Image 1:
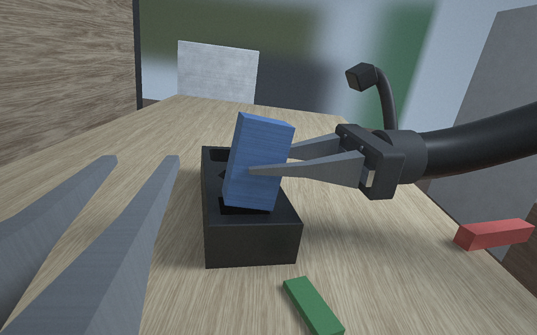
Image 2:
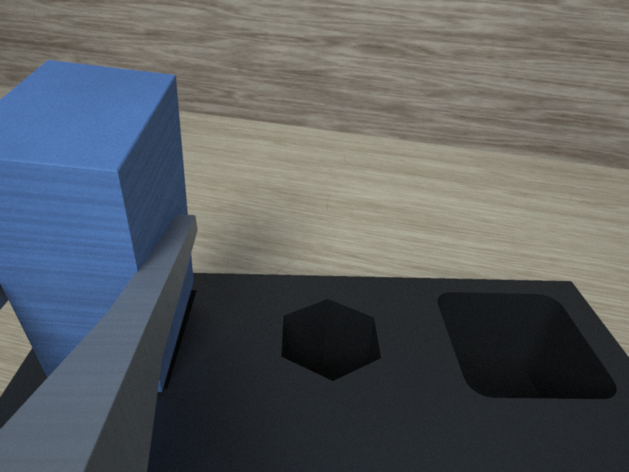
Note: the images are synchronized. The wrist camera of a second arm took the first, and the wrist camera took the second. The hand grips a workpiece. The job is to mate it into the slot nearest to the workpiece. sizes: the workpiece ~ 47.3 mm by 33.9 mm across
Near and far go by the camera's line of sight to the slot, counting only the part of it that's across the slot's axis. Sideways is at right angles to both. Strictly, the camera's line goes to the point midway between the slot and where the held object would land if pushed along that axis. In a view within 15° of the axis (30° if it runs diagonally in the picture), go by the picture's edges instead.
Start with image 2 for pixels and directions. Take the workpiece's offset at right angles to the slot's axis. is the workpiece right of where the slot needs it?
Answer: no

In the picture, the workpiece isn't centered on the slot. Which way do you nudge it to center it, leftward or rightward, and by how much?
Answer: Rightward, 1.2 mm

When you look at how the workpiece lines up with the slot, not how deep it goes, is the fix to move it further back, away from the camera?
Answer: Yes

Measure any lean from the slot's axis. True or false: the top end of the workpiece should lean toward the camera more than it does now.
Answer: False

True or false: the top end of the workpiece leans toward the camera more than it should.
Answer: True
